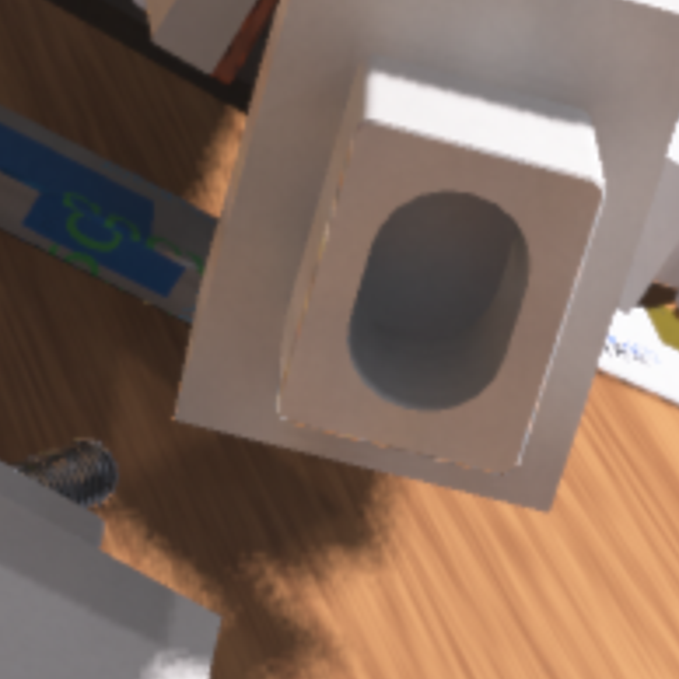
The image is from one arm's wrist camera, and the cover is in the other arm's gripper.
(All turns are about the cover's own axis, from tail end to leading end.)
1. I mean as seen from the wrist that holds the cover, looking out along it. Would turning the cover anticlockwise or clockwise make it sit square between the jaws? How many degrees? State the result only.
16.0° anticlockwise
